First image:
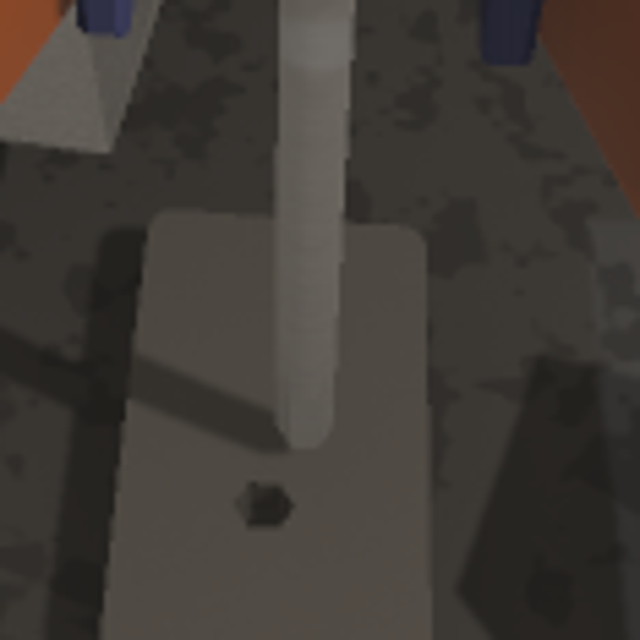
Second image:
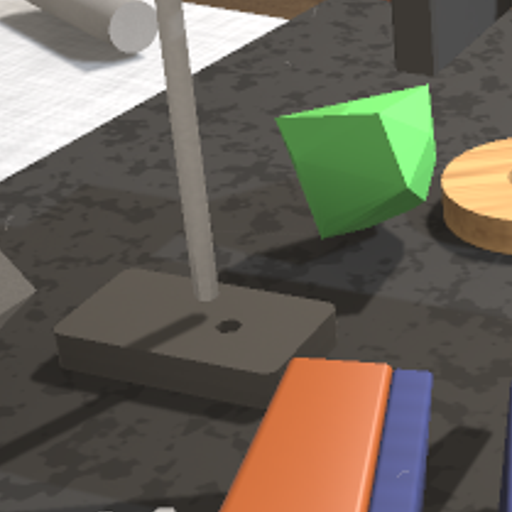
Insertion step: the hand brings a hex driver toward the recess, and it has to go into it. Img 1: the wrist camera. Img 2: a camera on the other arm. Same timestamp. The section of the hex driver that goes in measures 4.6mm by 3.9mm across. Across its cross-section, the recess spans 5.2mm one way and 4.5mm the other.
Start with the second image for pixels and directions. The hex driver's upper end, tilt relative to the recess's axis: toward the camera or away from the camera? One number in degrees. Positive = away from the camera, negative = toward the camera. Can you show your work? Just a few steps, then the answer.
If it were straight, the hex driver would be seen about 60° from end-on
It's seen about 59° from end-on
Its upper end leans 60 - 59 = 1° toward the camera, so its lower end points away from the camera
=> -1
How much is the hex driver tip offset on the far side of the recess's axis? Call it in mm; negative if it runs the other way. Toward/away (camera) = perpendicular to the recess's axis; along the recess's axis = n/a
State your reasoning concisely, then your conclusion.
The second image: lower end at (206, 296), recess at (228, 326)
The first image: lower end at (304, 429), recess at (263, 505)
Let g be the gap along the axis, d the offset away from the second image's camera, and s the offset to the right in the second image
s ≈ -3.2 mm
In the second image it looks 6.2 mm out along the axis: 0.86 g + 0.51 d = 6.2
In the first image it looks 3.2 mm across the axis (right is positive): 0.83 d + 0.56 s = 3.2
Solving: g = 3.6 mm, d = 6.0 mm
=> +6.0
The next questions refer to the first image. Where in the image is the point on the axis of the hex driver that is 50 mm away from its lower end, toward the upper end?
(314, 82)
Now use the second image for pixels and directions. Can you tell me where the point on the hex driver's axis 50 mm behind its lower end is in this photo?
(175, 55)
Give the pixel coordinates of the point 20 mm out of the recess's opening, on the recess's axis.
(216, 233)
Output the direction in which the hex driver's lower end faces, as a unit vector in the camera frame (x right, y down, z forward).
[-0.01, 0.89, 0.46]
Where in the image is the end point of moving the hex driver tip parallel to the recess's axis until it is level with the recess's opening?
(209, 312)
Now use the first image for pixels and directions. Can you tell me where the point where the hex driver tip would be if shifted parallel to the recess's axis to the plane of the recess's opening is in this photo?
(303, 447)
